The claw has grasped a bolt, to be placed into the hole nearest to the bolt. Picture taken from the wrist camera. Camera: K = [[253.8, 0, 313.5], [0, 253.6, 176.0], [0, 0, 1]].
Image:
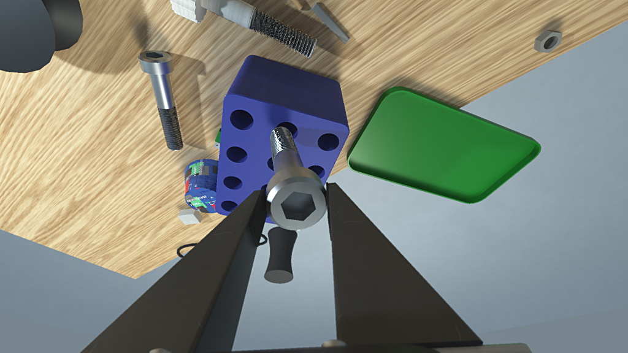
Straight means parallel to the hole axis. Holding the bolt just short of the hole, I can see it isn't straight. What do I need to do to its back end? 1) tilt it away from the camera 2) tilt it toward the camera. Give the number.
1

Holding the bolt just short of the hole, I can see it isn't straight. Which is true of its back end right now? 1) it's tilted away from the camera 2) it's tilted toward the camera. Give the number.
2

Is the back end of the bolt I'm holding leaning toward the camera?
Yes.

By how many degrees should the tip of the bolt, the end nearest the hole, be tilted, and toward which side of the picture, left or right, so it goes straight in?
7° to the right

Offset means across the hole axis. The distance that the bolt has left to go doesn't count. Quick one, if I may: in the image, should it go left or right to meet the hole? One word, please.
right

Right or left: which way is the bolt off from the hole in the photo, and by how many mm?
Left, 4.5 mm

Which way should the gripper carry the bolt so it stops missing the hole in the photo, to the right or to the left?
It should carry it to the right.
